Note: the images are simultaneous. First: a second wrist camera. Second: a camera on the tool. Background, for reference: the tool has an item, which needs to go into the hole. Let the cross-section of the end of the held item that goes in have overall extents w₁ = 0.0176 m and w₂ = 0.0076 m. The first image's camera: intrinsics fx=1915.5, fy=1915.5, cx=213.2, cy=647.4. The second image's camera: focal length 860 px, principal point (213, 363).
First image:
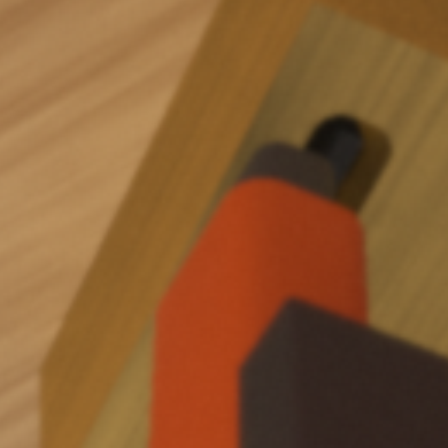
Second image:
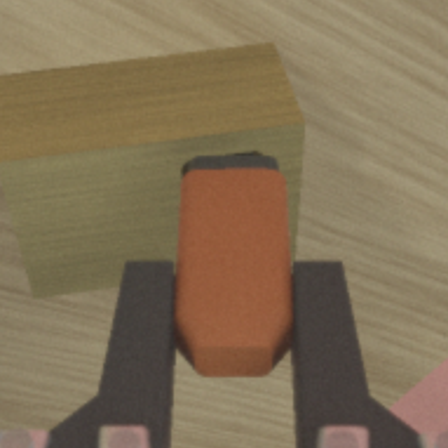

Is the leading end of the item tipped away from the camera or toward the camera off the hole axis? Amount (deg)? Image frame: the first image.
toward, 9°
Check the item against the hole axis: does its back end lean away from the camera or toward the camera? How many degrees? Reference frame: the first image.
away, 9°
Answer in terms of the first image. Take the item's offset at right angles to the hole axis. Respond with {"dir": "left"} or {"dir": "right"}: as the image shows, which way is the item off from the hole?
{"dir": "left"}
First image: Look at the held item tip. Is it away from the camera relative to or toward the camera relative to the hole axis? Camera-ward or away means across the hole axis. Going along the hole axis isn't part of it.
toward
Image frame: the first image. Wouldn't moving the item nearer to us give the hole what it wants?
No
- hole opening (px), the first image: (319, 203)
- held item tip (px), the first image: (258, 220)
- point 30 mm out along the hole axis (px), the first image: (359, 384)
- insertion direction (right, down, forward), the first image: [-0.07, -0.67, 0.74]
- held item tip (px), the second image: (233, 170)
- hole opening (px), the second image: (223, 170)
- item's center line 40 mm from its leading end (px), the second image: (233, 324)
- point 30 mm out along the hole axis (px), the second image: (252, 272)
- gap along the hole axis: 9.3 mm
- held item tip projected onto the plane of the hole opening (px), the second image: (225, 141)
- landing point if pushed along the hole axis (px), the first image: (249, 170)
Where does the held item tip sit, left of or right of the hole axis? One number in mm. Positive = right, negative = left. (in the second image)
2.0
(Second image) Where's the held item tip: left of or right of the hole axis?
right
